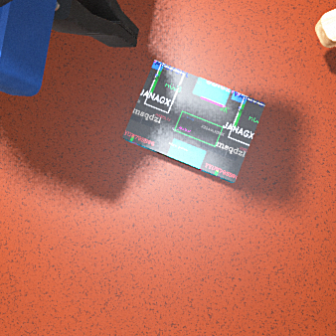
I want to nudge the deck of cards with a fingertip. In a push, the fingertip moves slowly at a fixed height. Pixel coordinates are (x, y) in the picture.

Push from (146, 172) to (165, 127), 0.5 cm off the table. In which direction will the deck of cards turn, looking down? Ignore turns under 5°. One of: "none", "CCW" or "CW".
CW
